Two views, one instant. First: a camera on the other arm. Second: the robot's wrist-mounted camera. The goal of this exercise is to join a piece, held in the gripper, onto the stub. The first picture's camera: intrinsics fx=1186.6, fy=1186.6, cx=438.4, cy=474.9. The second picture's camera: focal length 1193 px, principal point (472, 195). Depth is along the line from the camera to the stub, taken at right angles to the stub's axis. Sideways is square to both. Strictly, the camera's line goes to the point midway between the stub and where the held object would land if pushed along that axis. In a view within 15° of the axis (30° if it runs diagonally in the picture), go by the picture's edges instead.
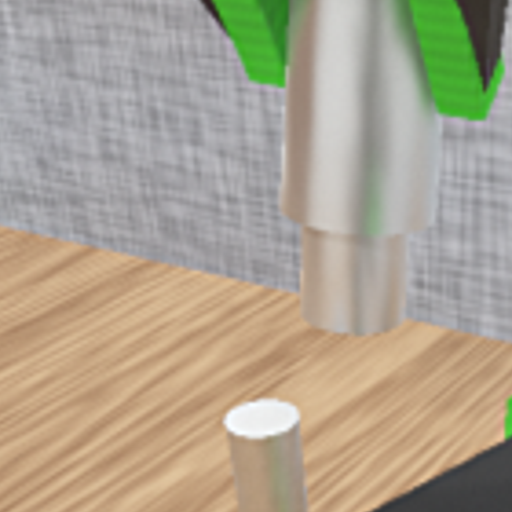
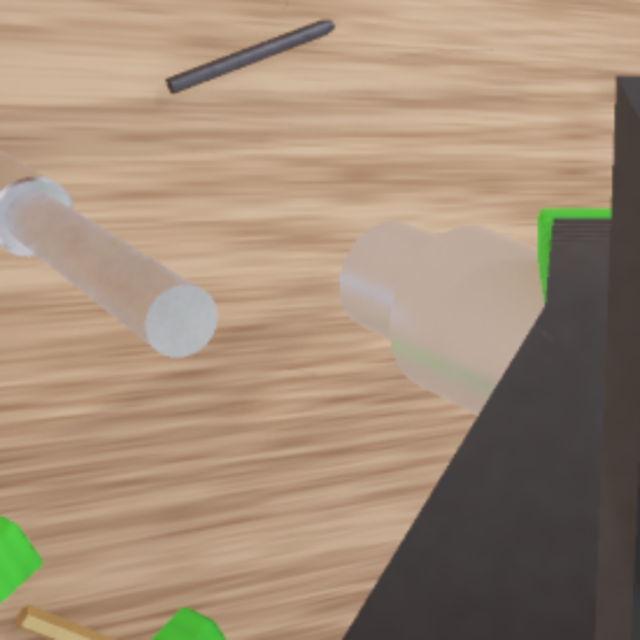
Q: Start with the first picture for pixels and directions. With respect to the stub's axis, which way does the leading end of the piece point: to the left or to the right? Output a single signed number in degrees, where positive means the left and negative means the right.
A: 7
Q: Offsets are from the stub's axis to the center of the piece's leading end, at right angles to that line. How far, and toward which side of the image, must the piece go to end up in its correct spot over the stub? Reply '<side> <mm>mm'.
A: left 12mm
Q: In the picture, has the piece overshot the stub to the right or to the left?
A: It has overshot to the right.
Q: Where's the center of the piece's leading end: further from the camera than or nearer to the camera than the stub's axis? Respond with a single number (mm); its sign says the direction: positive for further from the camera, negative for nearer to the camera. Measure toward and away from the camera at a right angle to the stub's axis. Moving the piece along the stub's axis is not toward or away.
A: 23
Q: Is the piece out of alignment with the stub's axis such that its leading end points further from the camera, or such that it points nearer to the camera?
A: Nearer
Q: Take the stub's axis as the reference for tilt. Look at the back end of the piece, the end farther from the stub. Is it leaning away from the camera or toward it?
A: Away
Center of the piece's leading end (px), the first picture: (351, 316)
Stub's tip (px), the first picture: (262, 418)
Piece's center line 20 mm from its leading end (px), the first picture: (360, 167)
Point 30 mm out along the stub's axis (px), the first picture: (230, 167)
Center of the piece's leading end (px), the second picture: (384, 274)
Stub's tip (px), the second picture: (182, 321)
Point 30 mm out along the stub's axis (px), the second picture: (298, 402)
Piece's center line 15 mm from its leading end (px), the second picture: (462, 310)
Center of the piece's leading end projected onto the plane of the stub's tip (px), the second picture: (377, 271)
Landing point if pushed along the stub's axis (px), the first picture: (352, 327)
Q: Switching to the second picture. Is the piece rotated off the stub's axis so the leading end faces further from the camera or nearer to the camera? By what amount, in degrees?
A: 8° nearer
